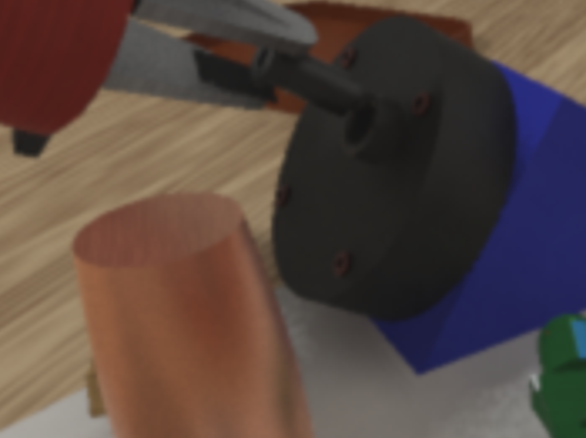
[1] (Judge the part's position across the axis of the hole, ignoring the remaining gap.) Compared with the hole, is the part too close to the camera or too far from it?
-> Too far
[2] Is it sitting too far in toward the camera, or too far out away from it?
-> Too far out away from it
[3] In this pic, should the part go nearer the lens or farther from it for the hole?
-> Nearer
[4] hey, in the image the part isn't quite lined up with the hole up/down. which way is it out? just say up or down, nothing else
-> up
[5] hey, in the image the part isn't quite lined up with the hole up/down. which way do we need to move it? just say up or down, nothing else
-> down
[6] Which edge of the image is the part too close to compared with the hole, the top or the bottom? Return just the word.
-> top
